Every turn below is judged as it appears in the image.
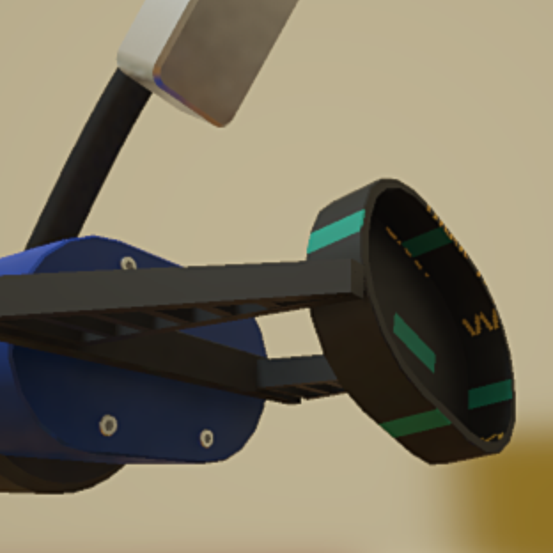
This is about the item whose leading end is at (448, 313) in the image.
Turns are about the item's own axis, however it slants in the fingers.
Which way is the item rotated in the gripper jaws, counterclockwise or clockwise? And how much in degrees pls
Clockwise, 24 degrees
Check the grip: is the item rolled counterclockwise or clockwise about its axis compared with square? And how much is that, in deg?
Clockwise, 24 degrees
